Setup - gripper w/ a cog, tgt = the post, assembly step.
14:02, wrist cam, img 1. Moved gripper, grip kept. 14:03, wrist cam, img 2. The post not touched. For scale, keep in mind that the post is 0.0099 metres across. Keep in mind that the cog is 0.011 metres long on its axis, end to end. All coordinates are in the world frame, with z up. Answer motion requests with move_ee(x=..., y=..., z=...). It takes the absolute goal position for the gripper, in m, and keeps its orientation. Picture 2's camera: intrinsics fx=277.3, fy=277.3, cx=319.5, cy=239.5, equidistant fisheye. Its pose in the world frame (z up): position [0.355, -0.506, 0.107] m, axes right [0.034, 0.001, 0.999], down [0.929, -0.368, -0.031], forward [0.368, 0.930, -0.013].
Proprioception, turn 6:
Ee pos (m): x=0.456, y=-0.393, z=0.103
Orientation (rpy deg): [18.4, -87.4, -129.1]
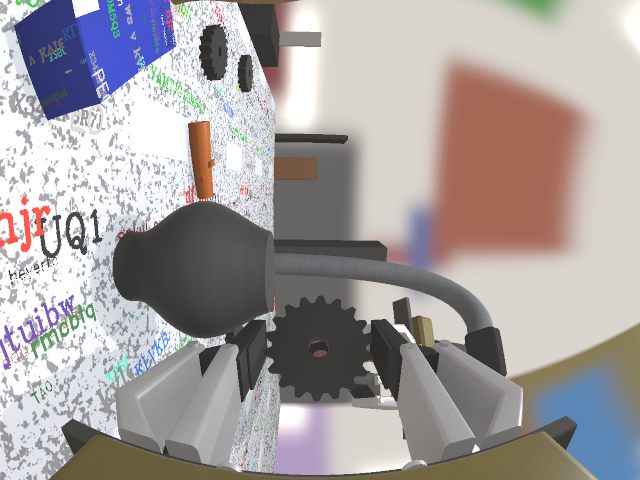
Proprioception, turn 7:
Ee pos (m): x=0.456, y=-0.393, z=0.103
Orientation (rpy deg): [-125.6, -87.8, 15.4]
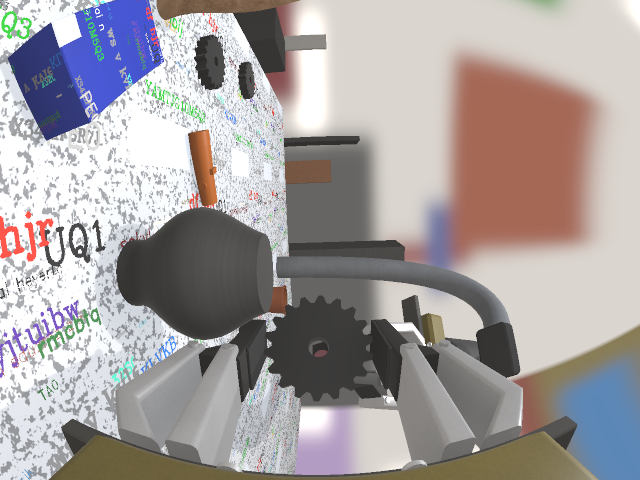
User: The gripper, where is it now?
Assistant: x=0.456, y=-0.393, z=0.103

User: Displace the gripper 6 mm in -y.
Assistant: move_ee(x=0.456, y=-0.399, z=0.103)

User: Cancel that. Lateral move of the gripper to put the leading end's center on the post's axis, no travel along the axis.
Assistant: move_ee(x=0.458, y=-0.396, z=0.105)
